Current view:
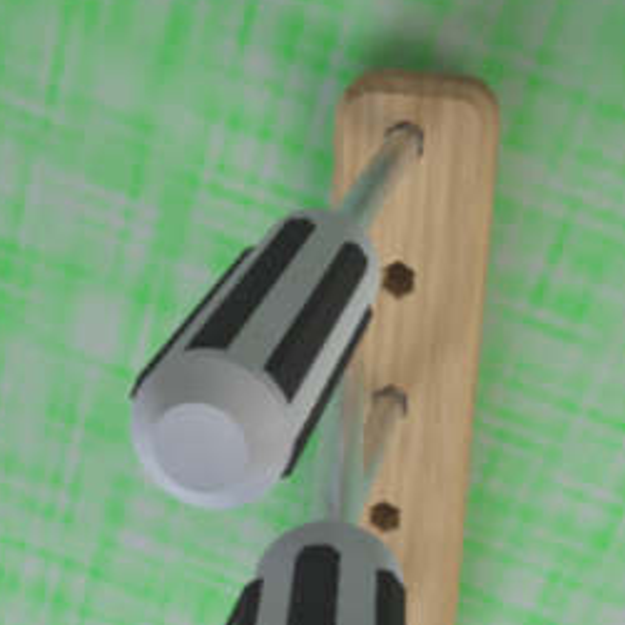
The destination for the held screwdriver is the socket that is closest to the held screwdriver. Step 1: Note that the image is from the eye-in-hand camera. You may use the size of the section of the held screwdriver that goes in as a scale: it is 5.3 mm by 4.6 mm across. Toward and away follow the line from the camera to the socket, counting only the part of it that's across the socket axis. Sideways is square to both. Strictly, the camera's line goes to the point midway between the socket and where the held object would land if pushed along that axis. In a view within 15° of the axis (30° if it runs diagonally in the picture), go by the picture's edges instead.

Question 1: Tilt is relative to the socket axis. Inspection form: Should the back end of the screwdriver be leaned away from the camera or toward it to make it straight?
The back end should be leaned 7° away from the camera.
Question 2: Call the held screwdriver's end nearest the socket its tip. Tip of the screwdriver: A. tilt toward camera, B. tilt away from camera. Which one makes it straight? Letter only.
A
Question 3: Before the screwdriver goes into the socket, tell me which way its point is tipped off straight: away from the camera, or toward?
Away
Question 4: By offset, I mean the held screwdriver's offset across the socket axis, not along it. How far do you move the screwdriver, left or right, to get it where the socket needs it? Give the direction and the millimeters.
0.7 mm right
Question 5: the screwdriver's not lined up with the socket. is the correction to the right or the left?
to the right
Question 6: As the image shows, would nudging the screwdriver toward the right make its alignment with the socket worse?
No
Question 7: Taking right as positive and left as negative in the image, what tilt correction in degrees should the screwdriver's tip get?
7°
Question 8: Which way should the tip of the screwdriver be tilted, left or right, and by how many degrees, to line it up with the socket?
Right, 7 degrees
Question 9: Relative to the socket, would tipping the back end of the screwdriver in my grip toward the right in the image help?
No
